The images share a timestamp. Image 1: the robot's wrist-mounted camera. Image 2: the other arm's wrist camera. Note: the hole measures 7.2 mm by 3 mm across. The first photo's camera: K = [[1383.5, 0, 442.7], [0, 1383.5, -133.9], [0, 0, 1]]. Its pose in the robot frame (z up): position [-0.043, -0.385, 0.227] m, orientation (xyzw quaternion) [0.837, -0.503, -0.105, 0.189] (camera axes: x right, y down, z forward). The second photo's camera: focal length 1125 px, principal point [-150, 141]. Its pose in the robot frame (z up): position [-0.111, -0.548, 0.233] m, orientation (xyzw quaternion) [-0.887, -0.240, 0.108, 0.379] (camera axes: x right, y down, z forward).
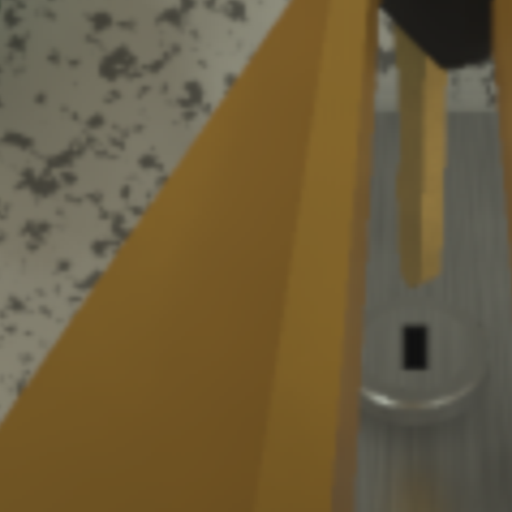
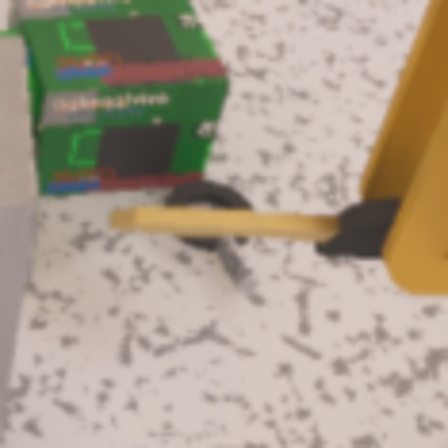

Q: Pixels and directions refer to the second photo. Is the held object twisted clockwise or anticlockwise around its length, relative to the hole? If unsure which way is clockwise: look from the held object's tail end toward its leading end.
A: Anticlockwise

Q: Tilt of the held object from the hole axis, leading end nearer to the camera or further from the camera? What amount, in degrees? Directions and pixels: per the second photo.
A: 0°

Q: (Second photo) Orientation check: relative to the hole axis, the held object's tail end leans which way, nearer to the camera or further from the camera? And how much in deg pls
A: 0°

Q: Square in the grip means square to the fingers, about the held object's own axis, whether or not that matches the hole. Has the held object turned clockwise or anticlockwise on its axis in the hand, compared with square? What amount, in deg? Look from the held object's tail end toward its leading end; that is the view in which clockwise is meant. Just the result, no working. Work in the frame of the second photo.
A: 28° anticlockwise

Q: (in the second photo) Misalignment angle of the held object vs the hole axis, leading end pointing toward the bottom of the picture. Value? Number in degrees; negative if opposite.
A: 0
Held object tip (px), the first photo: [416, 279]
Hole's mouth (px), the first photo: [414, 347]
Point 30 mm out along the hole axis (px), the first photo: [417, 128]
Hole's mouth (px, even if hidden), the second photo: [32, 224]
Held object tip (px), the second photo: [110, 219]
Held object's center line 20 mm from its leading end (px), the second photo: [248, 225]
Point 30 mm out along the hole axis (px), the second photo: [236, 232]
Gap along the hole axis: 11.3 mm
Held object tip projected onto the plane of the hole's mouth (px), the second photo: [33, 217]
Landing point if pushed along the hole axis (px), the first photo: [415, 358]

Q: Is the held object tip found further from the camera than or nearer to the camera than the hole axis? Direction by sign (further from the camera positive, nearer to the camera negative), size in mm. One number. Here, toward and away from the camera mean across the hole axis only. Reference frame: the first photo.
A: -1.7

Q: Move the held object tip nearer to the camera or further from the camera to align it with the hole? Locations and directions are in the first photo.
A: Further

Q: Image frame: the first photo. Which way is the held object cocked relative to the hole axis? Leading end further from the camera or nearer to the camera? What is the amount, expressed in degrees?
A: 0°

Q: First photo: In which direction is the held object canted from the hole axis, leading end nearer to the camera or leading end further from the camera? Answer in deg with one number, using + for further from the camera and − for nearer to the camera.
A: 0
